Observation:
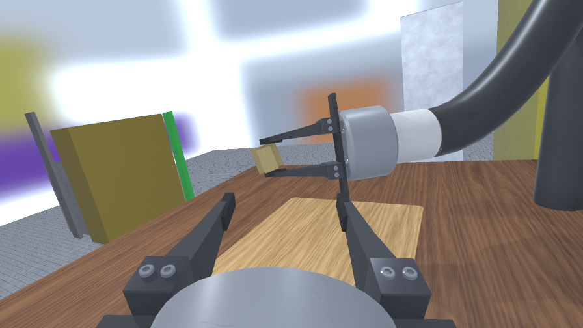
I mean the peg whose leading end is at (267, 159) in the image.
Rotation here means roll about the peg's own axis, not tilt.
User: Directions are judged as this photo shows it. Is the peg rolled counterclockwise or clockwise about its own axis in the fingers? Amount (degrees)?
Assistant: Counterclockwise, 14 degrees
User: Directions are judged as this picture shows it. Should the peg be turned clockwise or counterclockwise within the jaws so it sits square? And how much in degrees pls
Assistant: Clockwise, 14 degrees
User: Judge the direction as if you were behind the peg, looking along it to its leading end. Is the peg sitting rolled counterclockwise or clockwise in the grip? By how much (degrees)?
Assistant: Clockwise, 14 degrees
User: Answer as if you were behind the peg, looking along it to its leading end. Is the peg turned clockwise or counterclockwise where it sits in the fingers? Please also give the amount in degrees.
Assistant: Clockwise, 14 degrees
